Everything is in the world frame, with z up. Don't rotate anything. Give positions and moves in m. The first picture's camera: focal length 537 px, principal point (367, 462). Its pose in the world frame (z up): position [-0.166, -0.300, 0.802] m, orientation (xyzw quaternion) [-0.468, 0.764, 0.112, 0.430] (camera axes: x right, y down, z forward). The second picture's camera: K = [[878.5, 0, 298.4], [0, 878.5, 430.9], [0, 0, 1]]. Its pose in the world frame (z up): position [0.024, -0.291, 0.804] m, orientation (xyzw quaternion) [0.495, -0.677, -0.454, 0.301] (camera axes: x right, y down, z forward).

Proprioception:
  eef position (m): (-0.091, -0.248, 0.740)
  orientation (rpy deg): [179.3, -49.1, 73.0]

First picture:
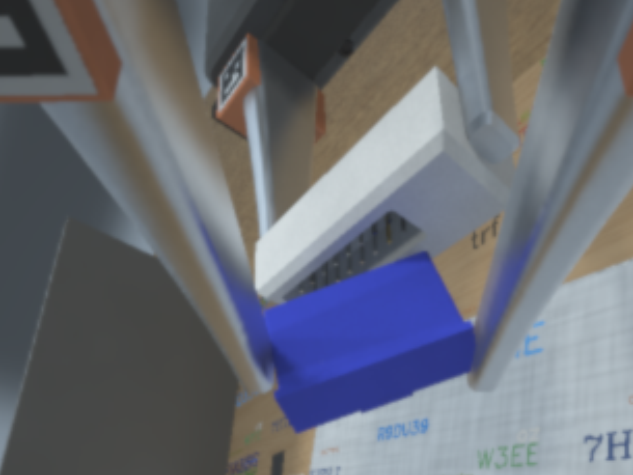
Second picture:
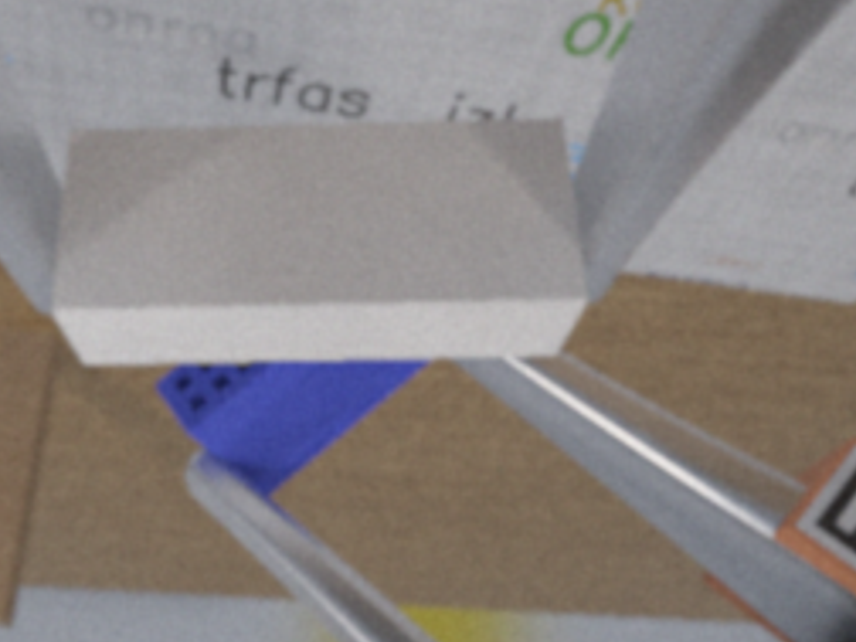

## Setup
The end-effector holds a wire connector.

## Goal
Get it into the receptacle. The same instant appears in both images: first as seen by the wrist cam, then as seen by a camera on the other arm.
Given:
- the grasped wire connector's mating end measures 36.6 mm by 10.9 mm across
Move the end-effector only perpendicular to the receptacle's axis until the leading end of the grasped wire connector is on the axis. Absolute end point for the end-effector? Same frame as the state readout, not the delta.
(-0.091, -0.248, 0.740)
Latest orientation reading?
[179.3, -49.1, 73.0]
